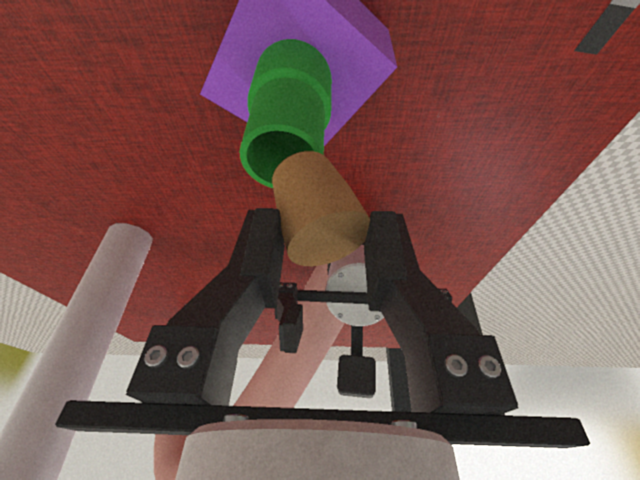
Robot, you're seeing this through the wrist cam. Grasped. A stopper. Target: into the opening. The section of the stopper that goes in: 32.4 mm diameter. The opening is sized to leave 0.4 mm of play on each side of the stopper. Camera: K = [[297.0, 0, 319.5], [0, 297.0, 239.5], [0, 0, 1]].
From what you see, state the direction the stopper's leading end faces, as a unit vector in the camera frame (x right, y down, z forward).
[-0.33, -0.79, 0.52]
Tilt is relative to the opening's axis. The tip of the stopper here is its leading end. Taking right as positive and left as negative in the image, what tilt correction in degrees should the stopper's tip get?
21°
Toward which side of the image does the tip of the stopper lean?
Left
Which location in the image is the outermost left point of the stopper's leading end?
(272, 179)
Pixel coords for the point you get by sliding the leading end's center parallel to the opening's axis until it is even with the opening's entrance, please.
(304, 159)
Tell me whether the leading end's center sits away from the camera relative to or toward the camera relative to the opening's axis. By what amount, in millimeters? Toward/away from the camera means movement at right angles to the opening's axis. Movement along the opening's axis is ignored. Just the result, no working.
toward, 2.7 mm
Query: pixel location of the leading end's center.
(302, 176)
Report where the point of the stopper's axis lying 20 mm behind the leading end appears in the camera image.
(316, 209)
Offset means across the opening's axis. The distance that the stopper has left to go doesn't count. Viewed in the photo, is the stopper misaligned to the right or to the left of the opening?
Right
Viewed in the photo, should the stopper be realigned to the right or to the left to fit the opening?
Left
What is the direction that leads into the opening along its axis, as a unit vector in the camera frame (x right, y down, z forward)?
[0.03, -0.83, 0.56]
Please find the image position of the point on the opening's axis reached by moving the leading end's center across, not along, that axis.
(279, 177)
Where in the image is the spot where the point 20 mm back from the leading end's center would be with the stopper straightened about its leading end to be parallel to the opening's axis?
(299, 211)
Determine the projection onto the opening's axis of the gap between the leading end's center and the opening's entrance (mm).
11.3 mm
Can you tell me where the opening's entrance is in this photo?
(281, 161)
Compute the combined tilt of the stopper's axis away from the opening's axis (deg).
21°
